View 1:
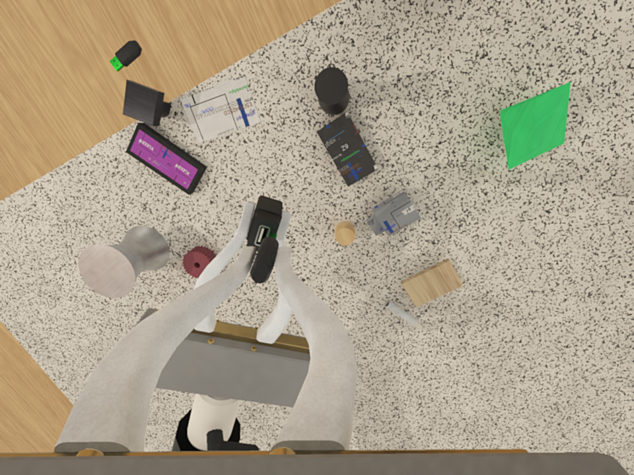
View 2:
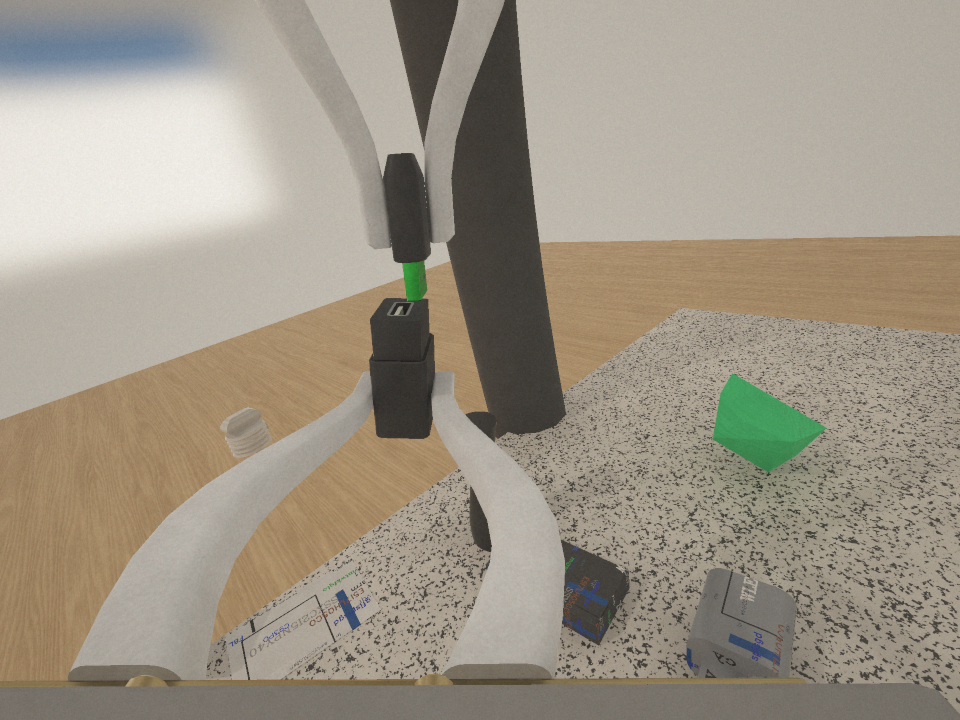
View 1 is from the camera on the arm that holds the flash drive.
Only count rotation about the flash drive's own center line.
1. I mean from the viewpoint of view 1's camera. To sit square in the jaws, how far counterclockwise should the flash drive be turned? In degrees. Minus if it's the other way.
+21.4

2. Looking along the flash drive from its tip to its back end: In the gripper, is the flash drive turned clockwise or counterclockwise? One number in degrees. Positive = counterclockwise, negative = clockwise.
+21.4

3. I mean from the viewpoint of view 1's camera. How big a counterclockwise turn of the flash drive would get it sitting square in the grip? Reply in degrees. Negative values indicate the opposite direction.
+21.4

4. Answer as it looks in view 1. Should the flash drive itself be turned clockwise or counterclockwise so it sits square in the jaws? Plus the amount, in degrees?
21.4° counterclockwise

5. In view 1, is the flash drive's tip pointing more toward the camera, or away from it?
away
